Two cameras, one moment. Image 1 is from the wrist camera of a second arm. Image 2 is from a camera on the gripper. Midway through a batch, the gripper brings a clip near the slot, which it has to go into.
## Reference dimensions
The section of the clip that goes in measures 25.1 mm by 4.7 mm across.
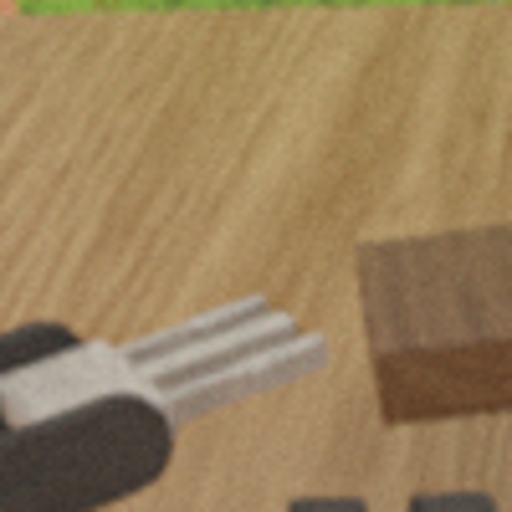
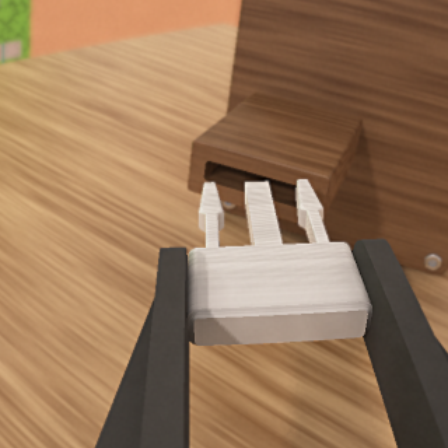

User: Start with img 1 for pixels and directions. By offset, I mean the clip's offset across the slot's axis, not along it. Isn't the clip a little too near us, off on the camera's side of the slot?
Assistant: Yes

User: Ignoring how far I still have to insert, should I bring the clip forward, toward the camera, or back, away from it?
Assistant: I should bring it back.

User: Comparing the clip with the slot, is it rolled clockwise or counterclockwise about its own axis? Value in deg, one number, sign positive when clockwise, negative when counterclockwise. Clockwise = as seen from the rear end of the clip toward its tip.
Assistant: -8

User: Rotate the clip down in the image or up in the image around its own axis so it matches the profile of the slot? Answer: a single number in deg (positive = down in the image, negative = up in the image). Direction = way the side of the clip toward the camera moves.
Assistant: 8

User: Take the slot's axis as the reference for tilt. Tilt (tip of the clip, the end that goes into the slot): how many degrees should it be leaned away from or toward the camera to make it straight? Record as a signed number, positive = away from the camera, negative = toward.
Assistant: -21°

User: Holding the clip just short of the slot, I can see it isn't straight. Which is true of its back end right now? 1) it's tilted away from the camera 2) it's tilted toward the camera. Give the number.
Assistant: 2

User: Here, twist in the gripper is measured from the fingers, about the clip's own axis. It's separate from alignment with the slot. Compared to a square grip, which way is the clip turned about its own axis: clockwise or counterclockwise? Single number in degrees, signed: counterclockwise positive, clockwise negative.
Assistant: 0

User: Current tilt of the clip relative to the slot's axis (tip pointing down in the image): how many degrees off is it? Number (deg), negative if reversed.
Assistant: -13

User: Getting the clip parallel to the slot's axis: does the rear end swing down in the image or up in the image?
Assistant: Up

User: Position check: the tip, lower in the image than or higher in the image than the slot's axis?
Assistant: Higher

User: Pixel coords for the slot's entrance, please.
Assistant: [367, 332]

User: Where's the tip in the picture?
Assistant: [293, 329]

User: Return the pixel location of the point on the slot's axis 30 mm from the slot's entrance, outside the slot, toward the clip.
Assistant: [180, 356]

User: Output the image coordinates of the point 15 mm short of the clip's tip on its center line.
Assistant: [207, 362]

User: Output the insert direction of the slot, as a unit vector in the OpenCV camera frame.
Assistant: [0.99, -0.13, -0.06]

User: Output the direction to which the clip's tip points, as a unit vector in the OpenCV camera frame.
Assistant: [0.89, -0.34, 0.29]

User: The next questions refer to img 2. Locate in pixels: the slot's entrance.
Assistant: [254, 184]

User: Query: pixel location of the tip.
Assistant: [256, 190]

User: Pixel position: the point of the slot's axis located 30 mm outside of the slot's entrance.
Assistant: [204, 243]

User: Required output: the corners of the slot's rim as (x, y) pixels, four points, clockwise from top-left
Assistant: [205, 159], [308, 189], [304, 209], [203, 180]

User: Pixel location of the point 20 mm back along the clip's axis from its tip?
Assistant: [265, 240]

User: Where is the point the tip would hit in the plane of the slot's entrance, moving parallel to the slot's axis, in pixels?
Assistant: [272, 170]

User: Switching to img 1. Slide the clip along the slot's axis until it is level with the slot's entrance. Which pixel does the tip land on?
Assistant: [367, 319]

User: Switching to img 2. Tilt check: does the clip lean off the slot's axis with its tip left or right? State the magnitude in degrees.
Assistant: 24° left
